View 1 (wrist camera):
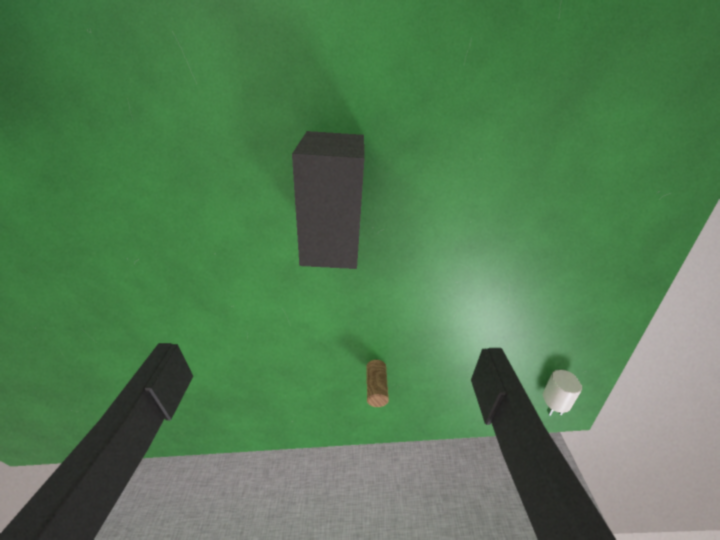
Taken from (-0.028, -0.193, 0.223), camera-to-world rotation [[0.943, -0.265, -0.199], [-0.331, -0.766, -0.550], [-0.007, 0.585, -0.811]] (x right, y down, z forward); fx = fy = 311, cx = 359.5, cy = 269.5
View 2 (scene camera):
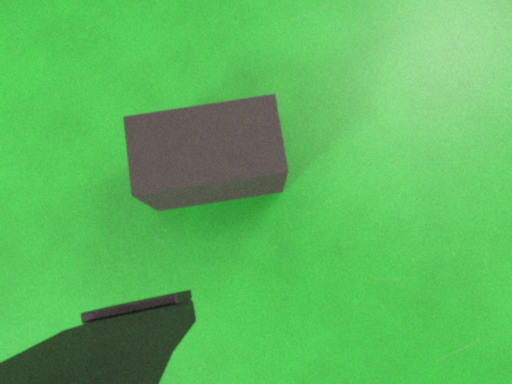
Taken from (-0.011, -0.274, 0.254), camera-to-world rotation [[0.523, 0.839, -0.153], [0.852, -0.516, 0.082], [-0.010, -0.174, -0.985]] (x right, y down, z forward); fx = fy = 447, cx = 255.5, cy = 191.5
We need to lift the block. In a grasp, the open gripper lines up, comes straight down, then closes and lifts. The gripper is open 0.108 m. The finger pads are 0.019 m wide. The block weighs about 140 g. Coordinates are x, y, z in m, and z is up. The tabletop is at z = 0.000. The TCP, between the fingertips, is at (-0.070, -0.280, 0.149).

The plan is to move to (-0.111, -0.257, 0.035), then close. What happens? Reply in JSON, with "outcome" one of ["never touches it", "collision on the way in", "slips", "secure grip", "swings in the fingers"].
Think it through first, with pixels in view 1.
Open fingertips: (191, 210) and (356, 212)
Their height above the table: 0.035 m
Way in: a finger hits the block at (358, 212).
Answer: {"outcome": "collision on the way in"}

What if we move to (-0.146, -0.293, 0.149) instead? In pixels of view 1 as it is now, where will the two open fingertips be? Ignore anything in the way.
(61, 412) and (304, 416)

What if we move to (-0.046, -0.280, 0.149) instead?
(242, 346) and (543, 350)
